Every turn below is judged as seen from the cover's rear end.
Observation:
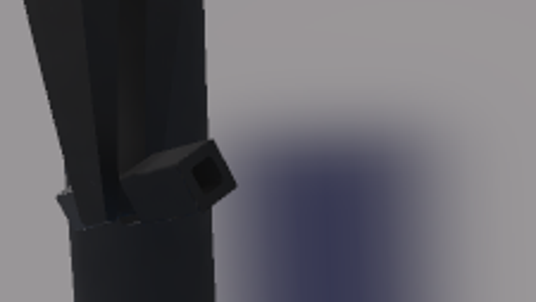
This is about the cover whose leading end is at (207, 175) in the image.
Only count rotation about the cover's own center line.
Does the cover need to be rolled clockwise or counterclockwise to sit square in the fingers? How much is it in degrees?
counterclockwise, 28.6°

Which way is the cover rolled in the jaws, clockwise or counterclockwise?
clockwise
